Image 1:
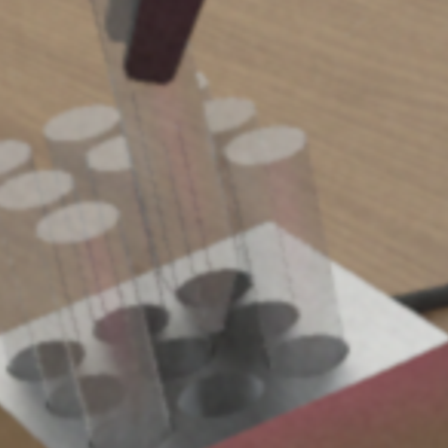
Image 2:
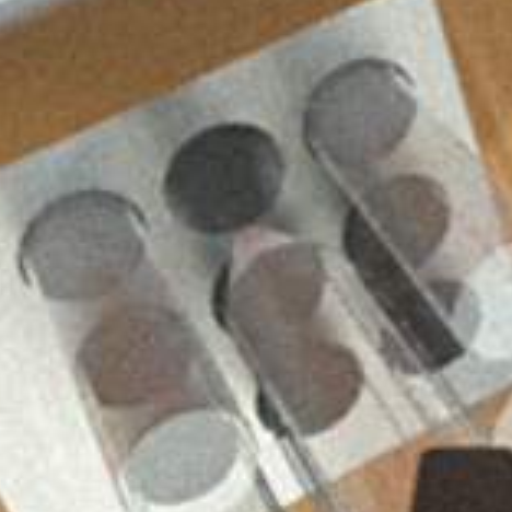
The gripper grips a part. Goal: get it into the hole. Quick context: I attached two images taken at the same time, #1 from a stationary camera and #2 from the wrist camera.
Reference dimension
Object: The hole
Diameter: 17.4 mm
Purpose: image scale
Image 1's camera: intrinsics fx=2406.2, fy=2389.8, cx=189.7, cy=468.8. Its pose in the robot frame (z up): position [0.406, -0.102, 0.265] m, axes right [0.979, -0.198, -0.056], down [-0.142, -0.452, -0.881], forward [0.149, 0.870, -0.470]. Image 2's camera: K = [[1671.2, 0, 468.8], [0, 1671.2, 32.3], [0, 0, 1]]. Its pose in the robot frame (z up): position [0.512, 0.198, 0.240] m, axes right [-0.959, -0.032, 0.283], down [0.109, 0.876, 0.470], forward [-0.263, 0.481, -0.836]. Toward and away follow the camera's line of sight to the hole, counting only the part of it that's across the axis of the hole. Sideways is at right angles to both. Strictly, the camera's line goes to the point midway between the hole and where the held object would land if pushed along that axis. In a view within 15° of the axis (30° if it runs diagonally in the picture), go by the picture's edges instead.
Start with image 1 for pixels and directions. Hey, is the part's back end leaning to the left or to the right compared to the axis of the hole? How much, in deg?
left, 0.7 deg

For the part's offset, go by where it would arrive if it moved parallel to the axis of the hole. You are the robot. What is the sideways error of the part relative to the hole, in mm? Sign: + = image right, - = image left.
+1.6 mm

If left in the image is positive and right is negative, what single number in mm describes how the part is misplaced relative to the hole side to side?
-1.6 mm

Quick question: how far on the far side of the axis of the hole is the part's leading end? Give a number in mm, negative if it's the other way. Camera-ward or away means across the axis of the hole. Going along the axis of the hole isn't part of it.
+0.4

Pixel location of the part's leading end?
(213, 327)

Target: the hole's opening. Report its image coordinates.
(220, 394)

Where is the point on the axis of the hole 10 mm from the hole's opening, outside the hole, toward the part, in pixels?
(211, 352)

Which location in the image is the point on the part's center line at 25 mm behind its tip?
(187, 218)

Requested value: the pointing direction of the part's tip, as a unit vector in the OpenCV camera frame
[0.21, 0.82, 0.54]

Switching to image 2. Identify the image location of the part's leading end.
(249, 240)

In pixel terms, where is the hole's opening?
(224, 179)

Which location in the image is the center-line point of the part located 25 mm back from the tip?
(321, 346)

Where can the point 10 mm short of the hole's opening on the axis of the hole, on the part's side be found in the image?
(248, 215)

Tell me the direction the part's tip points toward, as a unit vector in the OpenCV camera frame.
[-0.44, -0.39, 0.81]

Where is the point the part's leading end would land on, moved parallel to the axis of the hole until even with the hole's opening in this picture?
(213, 183)

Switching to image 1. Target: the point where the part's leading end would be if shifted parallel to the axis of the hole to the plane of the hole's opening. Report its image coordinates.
(228, 391)

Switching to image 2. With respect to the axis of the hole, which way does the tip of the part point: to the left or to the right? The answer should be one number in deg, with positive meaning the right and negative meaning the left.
-1.1
